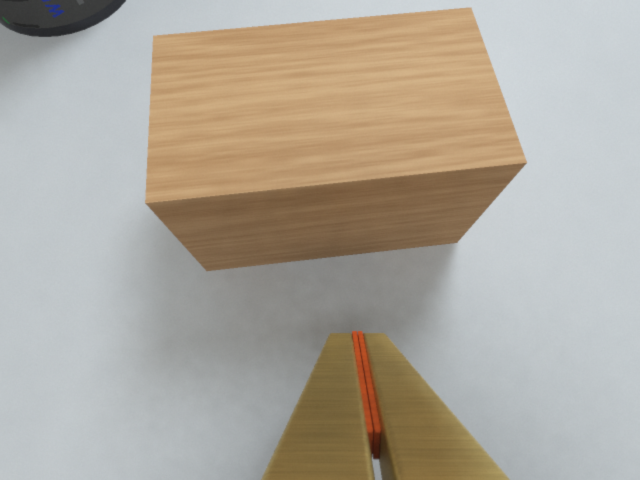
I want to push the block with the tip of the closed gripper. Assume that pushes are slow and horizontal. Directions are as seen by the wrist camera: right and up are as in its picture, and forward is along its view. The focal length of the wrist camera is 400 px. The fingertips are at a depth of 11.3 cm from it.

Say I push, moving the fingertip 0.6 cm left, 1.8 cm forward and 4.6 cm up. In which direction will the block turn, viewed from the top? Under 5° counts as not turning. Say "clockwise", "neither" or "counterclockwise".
neither
